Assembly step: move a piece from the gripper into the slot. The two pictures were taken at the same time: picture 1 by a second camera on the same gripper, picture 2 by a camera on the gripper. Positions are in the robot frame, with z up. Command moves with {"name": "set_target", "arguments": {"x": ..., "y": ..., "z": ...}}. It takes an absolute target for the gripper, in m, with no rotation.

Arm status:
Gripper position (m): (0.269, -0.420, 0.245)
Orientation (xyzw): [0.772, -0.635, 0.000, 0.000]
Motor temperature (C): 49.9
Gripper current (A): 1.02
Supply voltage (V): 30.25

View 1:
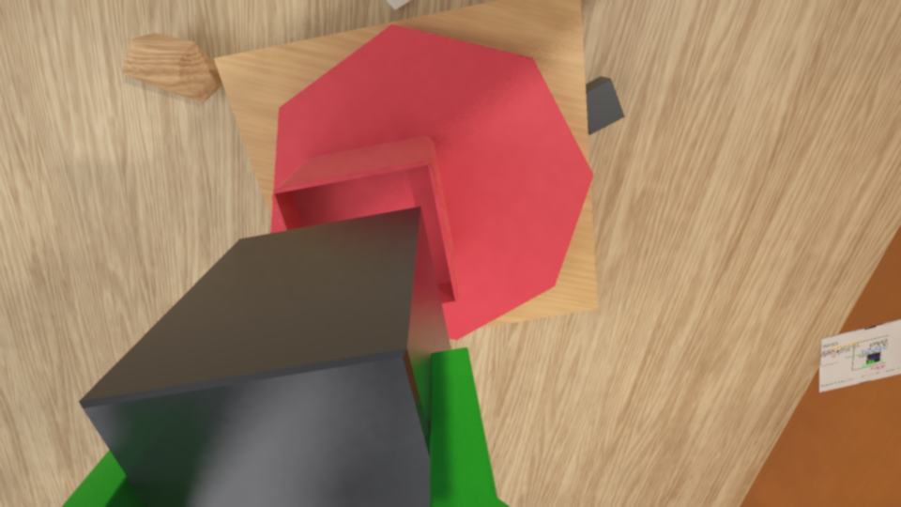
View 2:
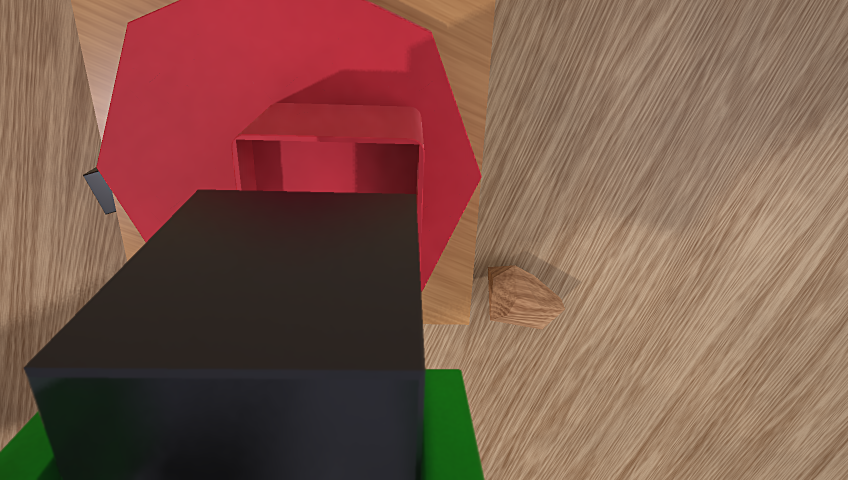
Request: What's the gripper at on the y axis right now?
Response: -0.420
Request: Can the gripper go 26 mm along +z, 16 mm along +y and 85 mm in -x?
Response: {"name": "set_target", "arguments": {"x": 0.184, "y": -0.404, "z": 0.271}}
